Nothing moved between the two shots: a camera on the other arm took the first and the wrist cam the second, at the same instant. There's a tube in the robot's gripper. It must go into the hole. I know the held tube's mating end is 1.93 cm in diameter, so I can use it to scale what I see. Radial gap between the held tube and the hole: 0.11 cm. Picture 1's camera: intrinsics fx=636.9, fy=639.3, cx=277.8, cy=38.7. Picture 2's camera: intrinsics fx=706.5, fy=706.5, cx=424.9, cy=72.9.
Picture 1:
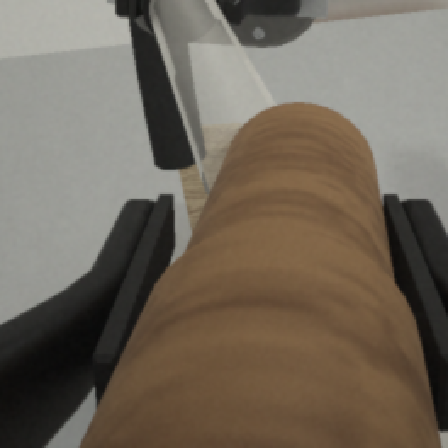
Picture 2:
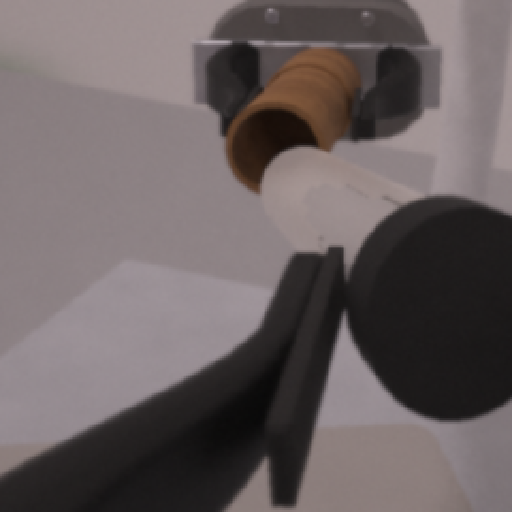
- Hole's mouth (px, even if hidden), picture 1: (299, 175)
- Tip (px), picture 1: (254, 172)
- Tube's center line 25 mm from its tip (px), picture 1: (224, 105)
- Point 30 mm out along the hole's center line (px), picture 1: (307, 115)
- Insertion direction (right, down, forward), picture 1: [-0.08, 0.21, -0.97]
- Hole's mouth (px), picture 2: (275, 150)
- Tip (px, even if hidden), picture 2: (302, 188)
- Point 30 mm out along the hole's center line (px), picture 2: (241, 196)
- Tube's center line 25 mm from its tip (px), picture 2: (327, 206)
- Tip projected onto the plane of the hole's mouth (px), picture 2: (311, 170)
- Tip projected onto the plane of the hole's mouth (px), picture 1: (246, 200)
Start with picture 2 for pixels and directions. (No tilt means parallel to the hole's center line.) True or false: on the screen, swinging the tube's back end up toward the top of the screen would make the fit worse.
True
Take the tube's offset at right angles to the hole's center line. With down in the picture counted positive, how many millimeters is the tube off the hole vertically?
5.2 mm
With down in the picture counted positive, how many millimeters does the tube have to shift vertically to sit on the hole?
-5.2 mm
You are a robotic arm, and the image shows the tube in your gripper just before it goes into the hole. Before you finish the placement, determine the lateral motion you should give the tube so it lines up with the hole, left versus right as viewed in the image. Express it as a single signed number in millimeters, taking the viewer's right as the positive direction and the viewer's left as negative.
-8.7 mm
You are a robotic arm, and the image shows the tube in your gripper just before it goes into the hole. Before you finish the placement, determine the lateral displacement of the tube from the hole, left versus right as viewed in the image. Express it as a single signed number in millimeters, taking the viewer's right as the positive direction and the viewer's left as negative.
+8.7 mm
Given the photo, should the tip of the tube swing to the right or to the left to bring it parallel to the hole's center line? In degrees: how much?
22° right
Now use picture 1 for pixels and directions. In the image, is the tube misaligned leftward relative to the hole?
Yes
